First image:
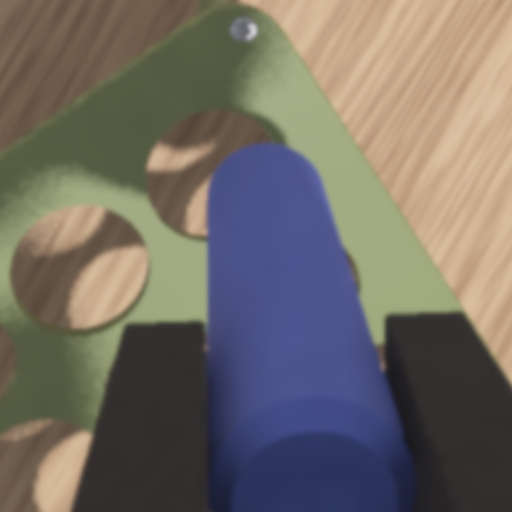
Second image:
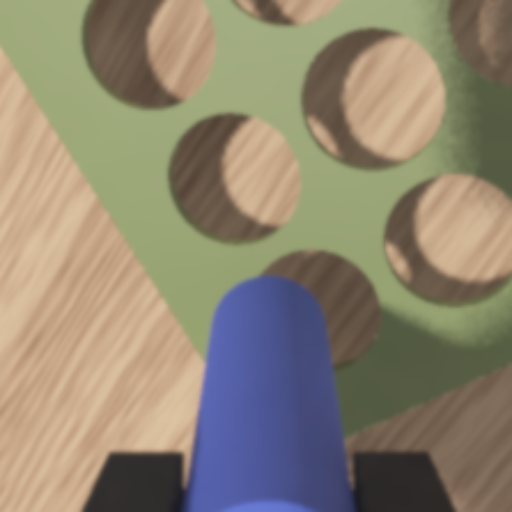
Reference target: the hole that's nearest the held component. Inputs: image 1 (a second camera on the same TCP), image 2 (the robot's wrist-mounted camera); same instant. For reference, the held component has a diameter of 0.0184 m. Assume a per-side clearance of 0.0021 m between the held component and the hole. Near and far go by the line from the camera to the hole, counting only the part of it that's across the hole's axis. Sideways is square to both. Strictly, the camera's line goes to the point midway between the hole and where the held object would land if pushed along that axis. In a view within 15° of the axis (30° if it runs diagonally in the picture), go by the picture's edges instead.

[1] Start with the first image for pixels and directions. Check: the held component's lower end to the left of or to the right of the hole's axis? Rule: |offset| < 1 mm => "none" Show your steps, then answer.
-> Tip at (265, 195), hole at (214, 176)
Gap along the axis ≈ 8.9 mm
Pushed straight in, it lands at (251, 177)
Its miss has a component of 37.2 px to the right
Scale that way ≈ 5.97 px/mm
Offset = 37.2 / 5.97 = 6.2 mm
Final answer: right
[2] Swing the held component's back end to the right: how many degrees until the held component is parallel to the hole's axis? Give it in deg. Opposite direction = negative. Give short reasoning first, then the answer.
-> Tip at (265, 195)
50 mm back along its center line: (293, 370)
If it were straight, that would be at (380, 348)
The difference has a component of 85.1 px to the left
At about 8.96 px/mm, that's 85.1 / 8.96 = 9.5 mm
Its back end leans asin(9.5 / 50) = 11° that way, so its tip points to the right
Final answer: +11
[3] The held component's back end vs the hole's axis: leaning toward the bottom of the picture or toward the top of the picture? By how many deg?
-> down, 2°
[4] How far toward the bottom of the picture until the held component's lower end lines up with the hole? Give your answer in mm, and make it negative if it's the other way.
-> -0.6
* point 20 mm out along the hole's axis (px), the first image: (242, 219)
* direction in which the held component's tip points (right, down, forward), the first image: [-0.03, -0.23, 0.97]
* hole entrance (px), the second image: (314, 312)
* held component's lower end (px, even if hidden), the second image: (268, 325)
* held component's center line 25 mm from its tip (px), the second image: (268, 390)
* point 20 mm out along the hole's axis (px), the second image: (295, 361)
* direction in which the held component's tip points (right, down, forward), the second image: [0.00, -0.28, 0.96]
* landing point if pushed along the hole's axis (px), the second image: (278, 305)
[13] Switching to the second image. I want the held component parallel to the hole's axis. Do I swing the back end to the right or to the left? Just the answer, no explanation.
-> left
